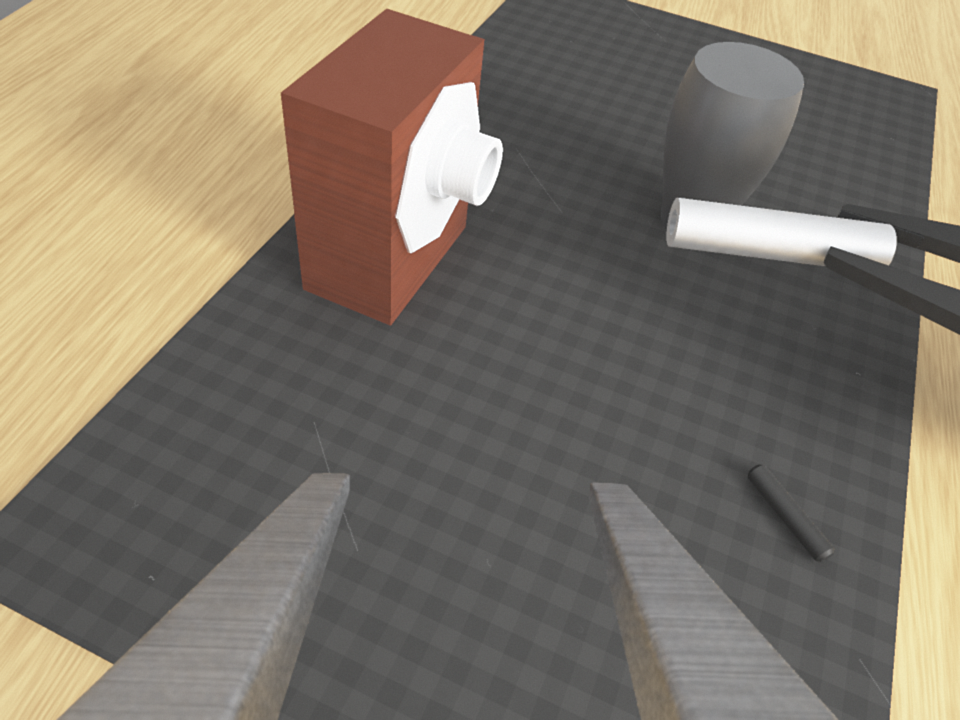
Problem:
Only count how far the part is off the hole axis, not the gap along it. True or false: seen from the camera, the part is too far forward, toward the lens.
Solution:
False

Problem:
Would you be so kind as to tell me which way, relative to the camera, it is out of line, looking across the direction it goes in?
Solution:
Away from the camera

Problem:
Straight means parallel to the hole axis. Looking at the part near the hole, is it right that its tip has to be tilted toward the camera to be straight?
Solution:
No

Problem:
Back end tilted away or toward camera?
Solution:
away

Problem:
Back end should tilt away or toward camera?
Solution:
toward

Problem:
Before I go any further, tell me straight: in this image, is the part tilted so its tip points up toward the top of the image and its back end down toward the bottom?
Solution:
No

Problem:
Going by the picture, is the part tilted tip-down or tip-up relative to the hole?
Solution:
tip-down

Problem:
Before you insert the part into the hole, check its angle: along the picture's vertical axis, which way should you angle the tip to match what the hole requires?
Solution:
Up

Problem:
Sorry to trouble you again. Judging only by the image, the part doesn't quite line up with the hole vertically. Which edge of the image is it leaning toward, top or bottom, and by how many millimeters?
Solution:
Top, 5.5 mm
